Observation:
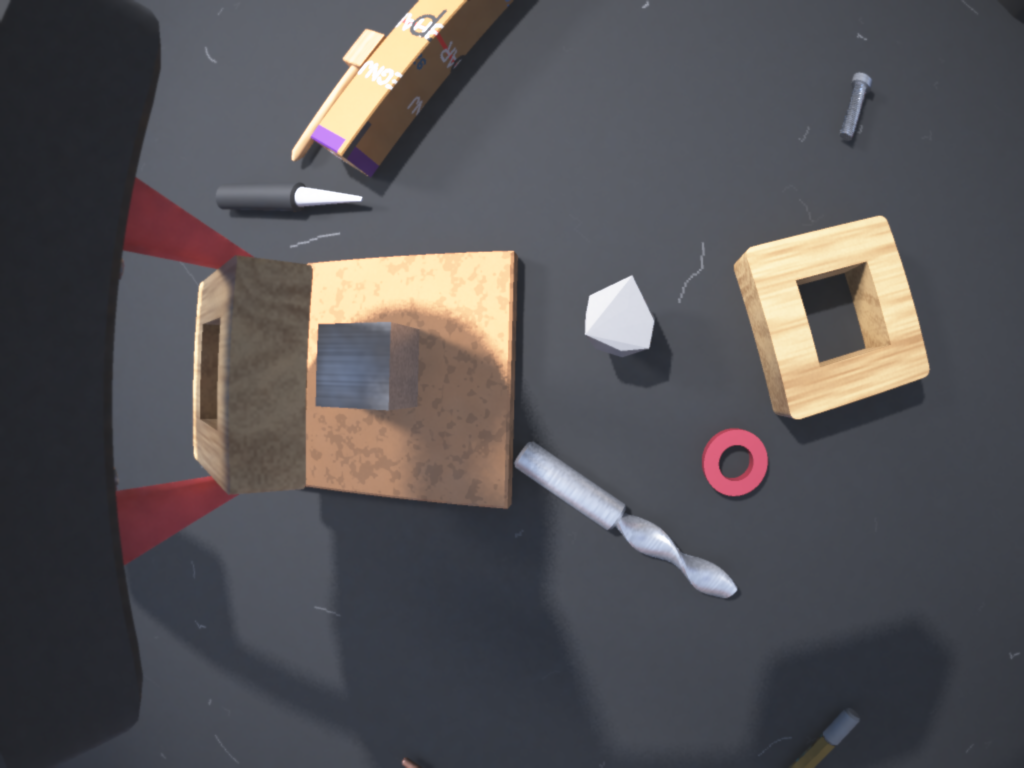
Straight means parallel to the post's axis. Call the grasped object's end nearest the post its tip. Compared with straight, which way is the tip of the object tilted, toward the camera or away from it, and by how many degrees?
Toward the camera, 33.9°

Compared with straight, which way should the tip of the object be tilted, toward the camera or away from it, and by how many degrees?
Away from the camera, 33.9°

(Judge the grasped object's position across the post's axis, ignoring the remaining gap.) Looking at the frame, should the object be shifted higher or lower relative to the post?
Higher

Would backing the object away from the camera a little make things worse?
Yes

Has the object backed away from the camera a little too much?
Yes
